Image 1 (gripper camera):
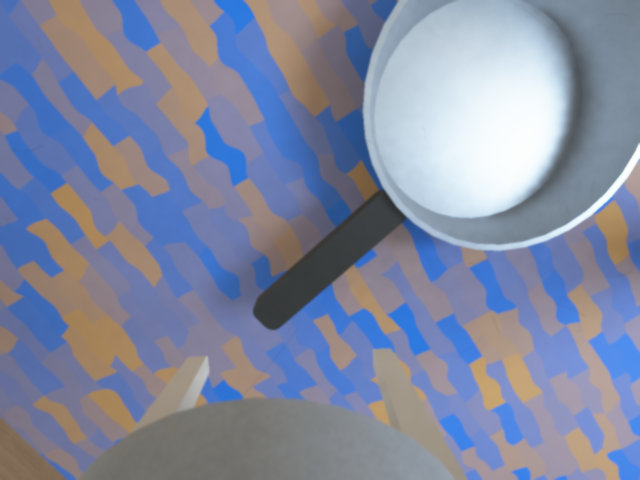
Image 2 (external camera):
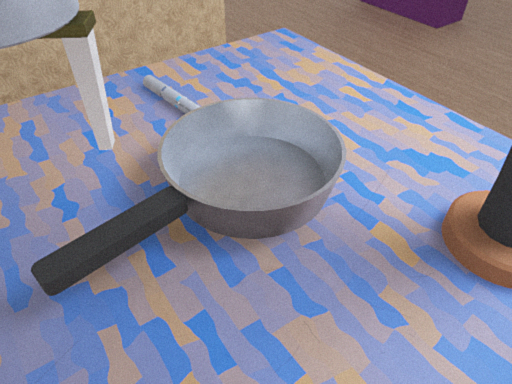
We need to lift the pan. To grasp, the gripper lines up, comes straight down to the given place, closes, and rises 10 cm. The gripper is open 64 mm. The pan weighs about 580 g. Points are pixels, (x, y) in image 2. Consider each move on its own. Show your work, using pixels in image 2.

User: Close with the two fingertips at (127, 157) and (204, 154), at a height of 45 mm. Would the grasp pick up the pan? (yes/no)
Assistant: Way in: clear.
Between the pads: nothing. They close 3 mm short of it.
Answer: no

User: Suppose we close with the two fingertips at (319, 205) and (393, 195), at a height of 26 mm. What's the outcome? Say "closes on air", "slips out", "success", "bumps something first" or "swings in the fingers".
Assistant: Way in: a finger hits the pan at (315, 191).
Answer: bumps something first
